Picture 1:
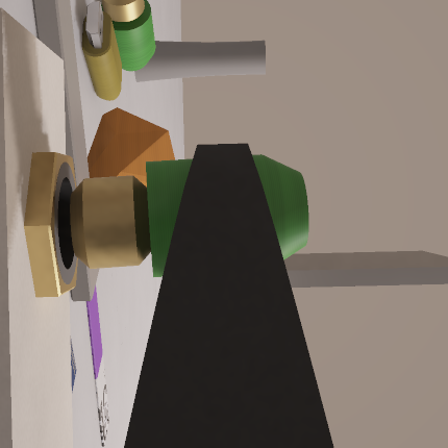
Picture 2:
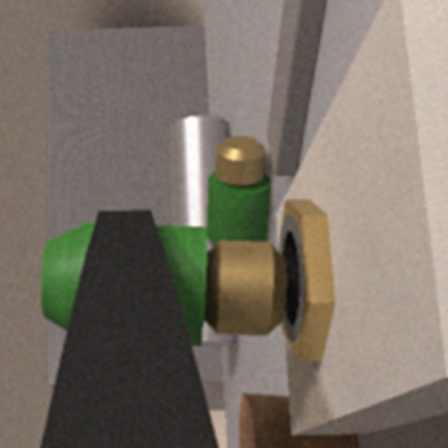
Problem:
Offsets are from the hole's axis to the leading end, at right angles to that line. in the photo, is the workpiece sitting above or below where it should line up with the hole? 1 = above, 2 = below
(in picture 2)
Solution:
2
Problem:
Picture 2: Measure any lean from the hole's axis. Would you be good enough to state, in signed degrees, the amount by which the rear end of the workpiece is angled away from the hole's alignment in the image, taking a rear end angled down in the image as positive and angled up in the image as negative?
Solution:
-4°
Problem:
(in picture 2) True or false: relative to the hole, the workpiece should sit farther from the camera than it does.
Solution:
True
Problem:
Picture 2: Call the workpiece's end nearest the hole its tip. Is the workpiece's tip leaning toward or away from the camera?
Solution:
It's leaning toward the camera.
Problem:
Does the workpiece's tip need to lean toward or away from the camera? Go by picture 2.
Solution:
It needs to lean away from the camera.
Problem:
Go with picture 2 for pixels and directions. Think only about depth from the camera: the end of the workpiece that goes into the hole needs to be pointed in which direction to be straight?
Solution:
Away from the camera
